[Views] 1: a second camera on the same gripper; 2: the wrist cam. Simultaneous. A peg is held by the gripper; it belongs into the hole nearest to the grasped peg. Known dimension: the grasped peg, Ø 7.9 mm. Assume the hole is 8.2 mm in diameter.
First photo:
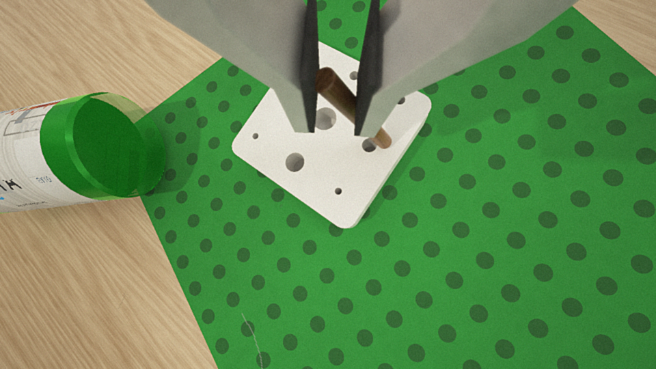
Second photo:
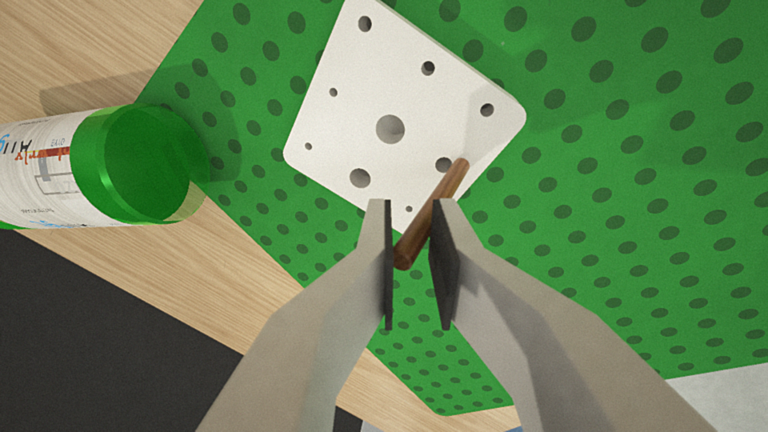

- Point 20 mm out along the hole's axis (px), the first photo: (368, 132)
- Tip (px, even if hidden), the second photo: (461, 165)
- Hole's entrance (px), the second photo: (443, 165)

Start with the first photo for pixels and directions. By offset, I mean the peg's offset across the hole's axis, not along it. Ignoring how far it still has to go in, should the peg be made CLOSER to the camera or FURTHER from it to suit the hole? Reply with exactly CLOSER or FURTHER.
CLOSER

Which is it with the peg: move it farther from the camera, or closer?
Move it closer to the camera, 0.9 mm.
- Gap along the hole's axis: 1.8 mm
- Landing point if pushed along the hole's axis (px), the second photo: (461, 163)
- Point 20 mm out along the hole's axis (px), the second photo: (442, 183)

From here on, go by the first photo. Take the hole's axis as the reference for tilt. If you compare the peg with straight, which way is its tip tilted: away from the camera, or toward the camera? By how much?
Away from the camera, 2 degrees

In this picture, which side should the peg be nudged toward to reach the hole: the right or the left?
It should be nudged toward the left.
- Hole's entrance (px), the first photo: (369, 145)
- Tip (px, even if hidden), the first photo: (384, 141)
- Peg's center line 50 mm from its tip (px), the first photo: (349, 106)

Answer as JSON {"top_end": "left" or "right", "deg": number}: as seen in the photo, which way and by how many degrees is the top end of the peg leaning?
{"top_end": "left", "deg": 16}

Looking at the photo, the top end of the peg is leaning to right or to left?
left
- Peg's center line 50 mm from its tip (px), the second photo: (424, 223)
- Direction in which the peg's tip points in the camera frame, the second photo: [0.44, -0.52, 0.73]
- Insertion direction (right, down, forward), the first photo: [0.18, 0.16, 0.97]
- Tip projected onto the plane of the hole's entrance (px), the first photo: (384, 143)
